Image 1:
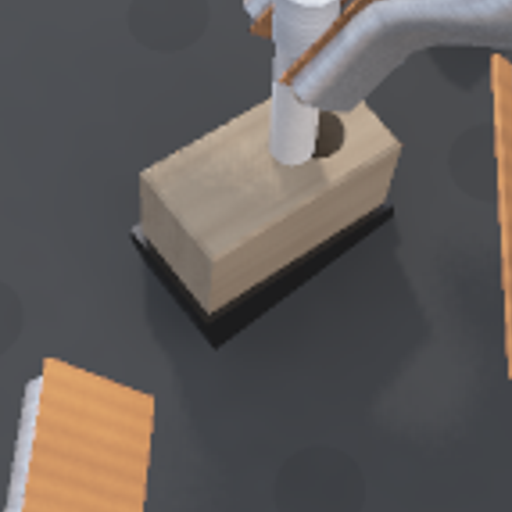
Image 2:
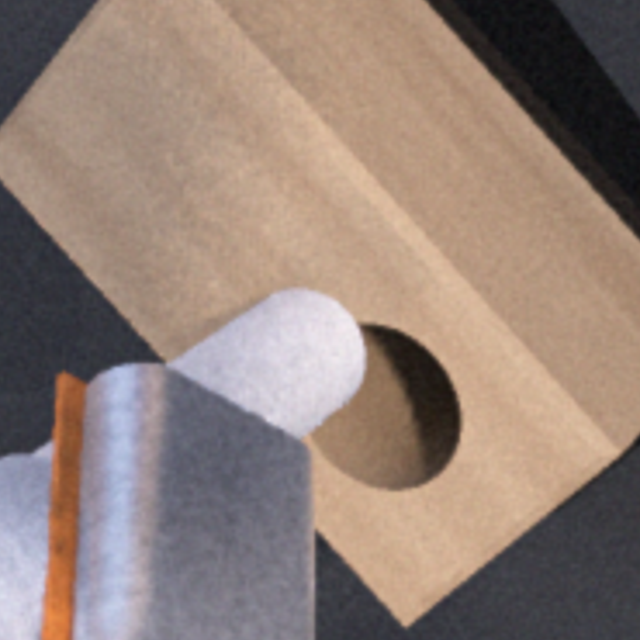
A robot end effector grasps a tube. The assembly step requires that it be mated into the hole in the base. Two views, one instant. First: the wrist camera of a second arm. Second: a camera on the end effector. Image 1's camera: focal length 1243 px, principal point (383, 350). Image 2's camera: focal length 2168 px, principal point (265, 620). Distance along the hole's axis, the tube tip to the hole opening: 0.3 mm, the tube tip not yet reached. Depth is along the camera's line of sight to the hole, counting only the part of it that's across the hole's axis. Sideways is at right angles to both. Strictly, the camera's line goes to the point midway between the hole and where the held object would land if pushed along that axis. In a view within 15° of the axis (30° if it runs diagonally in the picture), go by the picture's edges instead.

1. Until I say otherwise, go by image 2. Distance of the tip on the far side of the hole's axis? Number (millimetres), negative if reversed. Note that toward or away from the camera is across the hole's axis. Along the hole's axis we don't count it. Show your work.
Image 2: tip at (311, 347), hole at (379, 408)
Image 1: tip at (291, 147), hole at (314, 131)
Let g be the gap along the axis, d the offset away from image 2's camera, and s the offset downward in image 2
s ≈ -6.4 mm
In image 2 it looks 0.7 mm out along the axis: 0.56 g + 0.83 d + 0.03 s = 0.7
In image 1 it looks -4.1 mm out along the axis: 0.56 g - 0.59 d + 0.58 s = -4.1
Solving: g = 0.3 mm, d = 0.9 mm
Final answer: 0.9
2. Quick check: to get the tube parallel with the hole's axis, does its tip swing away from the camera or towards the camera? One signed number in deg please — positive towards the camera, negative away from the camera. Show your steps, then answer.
Tip at (311, 347)
30 mm back along its center line: (92, 508)
If it were straight, that would be at (88, 522)
The difference has a component of 11.6 px towards the camera
At about 12.41 px/mm, that's 11.6 / 12.41 = 0.9 mm
Its tail end leans asin(0.9 / 30) = 2° that way, so its tip points away from the camera
Final answer: 2
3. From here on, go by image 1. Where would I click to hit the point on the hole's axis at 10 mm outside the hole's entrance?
(320, 102)
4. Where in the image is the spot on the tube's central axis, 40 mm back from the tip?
(305, 16)
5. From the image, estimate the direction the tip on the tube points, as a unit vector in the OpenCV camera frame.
[-0.13, 0.41, 0.90]
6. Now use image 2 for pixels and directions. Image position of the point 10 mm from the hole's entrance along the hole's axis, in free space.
(316, 463)
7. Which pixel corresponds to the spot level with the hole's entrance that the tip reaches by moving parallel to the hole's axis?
(313, 345)
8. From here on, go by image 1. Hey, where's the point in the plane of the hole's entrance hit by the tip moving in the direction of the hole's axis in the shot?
(290, 148)
